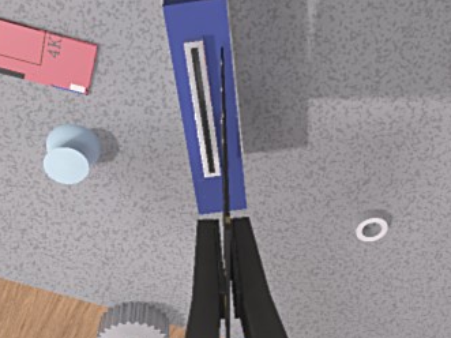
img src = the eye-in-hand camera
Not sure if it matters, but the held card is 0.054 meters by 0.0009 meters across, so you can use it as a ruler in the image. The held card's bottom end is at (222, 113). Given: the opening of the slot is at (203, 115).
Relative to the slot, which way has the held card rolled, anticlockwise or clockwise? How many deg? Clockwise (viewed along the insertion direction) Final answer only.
5.5° clockwise

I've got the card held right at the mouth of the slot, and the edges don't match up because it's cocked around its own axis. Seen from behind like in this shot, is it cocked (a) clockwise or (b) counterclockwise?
a

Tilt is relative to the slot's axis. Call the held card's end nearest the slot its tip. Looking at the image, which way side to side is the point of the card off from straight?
Right

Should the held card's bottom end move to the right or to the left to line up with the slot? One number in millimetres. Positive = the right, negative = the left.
-7

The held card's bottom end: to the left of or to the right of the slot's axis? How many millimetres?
7 mm right

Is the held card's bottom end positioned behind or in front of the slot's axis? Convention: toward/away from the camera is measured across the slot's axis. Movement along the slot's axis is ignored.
In front

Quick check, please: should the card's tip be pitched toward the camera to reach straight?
No
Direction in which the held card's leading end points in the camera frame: [0.03, -0.53, 0.85]
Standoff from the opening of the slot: 3 mm
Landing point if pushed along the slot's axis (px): (221, 109)
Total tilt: 4.4°
